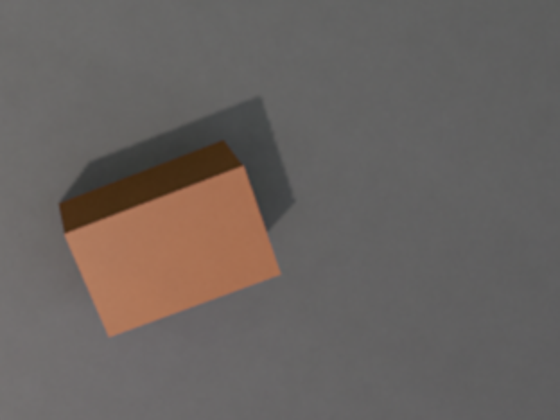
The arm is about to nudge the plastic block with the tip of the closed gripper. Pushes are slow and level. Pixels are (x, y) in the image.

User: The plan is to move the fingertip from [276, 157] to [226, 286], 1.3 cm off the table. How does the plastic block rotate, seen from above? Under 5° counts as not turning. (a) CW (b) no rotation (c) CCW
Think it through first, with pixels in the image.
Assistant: In the image, it goes mostly down.
The center of mass is at [166, 237].
The push's line passes right of the center of mass.
Pushing down, right of the center of mass, turns it clockwise.
Answer: a
